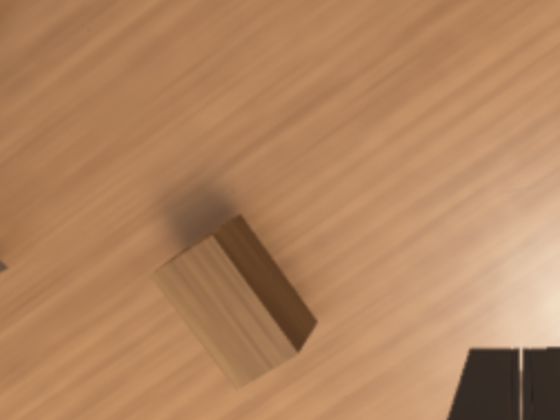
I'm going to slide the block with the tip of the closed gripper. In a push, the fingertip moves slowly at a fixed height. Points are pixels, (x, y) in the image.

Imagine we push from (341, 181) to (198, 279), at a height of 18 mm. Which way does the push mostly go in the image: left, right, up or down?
left

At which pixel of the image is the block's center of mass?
(238, 299)

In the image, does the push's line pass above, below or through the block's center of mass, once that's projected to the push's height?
Above it

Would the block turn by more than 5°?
Yes.
